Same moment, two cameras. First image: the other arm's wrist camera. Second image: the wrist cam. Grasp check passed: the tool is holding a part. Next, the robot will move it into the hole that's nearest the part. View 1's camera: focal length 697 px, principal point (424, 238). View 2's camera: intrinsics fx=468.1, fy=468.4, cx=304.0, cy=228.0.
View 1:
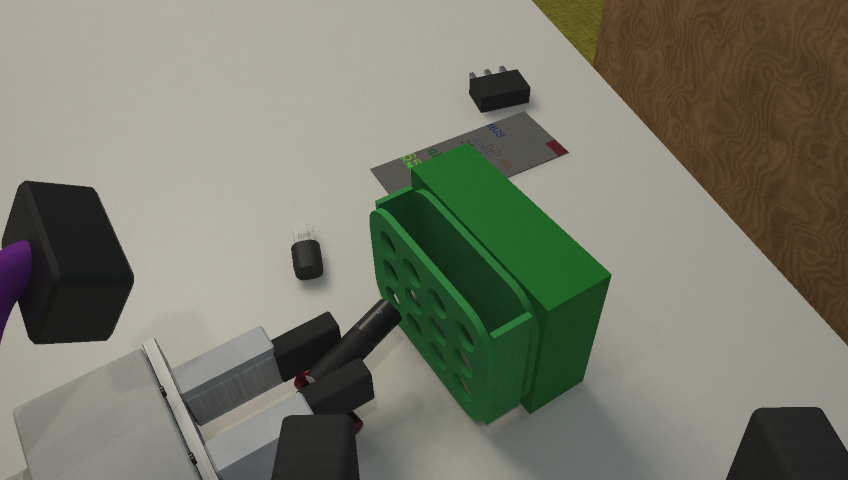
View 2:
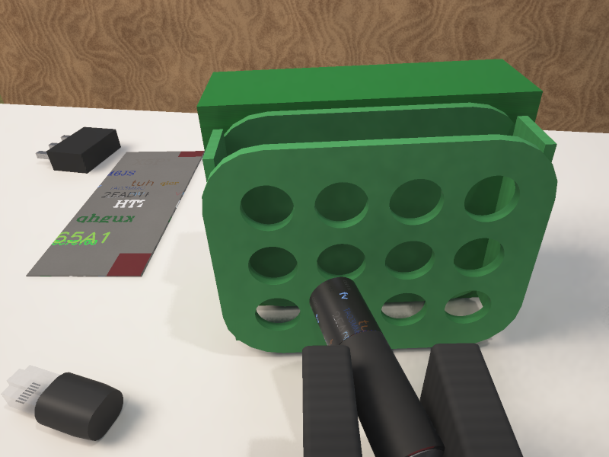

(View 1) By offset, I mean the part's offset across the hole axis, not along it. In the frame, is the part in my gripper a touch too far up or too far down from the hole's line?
up
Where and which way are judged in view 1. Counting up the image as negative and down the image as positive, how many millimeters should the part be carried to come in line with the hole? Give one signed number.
+1.3 mm
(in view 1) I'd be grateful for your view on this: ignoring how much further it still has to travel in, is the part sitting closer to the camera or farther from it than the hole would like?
farther
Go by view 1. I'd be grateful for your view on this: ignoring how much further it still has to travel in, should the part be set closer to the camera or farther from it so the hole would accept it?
closer
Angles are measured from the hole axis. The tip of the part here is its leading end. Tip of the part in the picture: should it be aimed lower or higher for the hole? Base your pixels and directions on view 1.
lower
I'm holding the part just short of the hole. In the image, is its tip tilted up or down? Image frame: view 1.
Up
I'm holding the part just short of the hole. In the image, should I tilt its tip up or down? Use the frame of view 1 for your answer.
Down
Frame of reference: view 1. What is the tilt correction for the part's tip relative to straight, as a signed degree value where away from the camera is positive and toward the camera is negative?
-5°
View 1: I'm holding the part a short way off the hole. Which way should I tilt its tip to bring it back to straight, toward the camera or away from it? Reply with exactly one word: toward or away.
toward
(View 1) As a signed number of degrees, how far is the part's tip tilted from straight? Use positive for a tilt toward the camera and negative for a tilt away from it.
-5°
